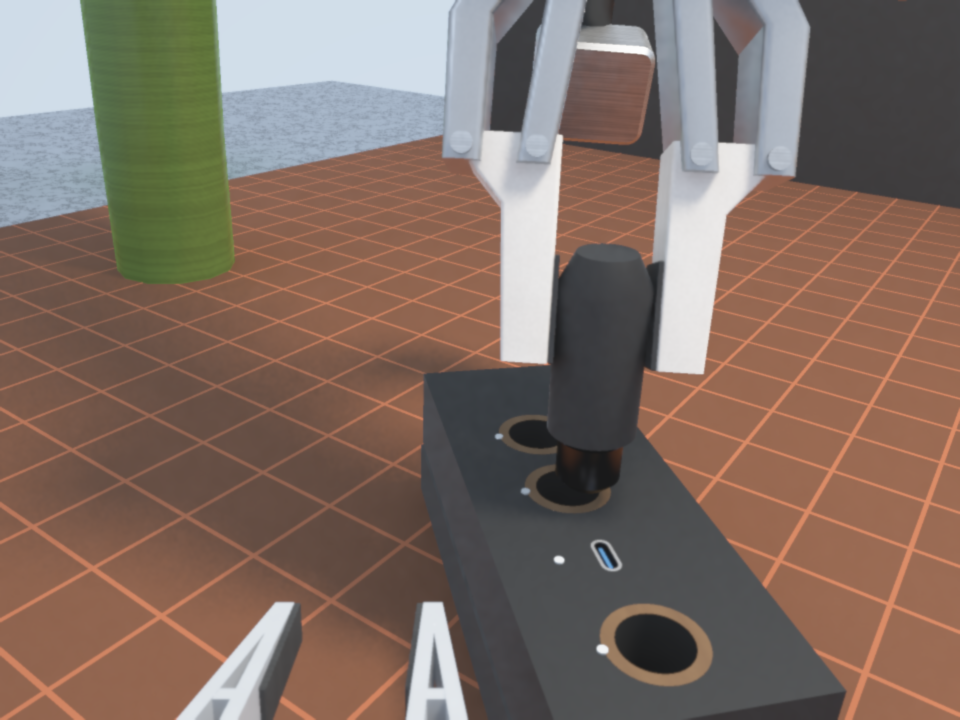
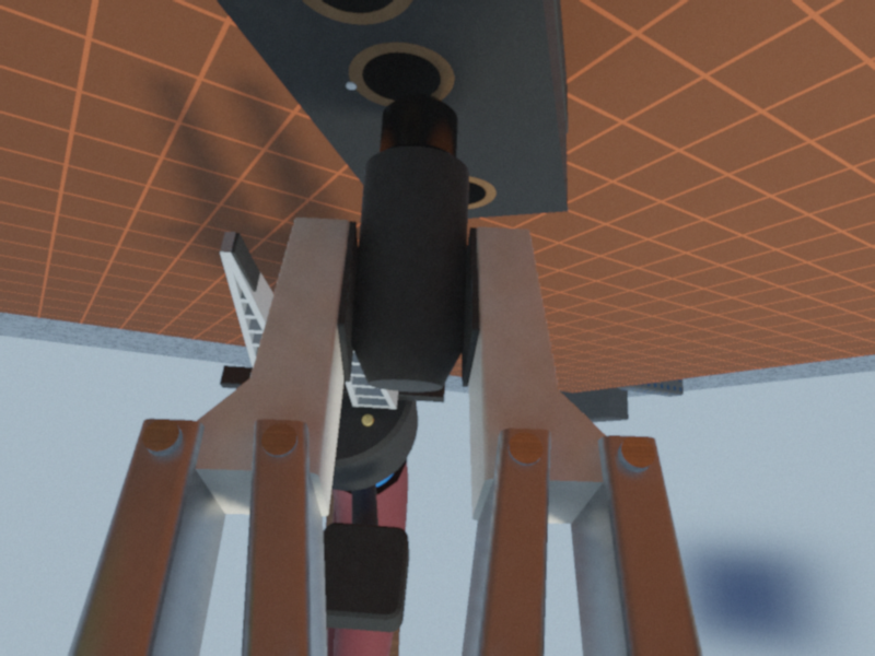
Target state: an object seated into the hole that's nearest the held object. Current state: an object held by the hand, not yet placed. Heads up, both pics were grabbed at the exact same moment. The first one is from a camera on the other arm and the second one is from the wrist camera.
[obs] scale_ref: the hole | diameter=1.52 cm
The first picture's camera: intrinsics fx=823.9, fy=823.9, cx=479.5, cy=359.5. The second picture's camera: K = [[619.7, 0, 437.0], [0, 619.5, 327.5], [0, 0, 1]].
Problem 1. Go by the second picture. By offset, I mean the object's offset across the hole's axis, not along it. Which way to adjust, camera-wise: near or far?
Near.
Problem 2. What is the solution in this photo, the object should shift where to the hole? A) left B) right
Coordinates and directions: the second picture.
A
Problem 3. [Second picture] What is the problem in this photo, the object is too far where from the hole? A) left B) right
B
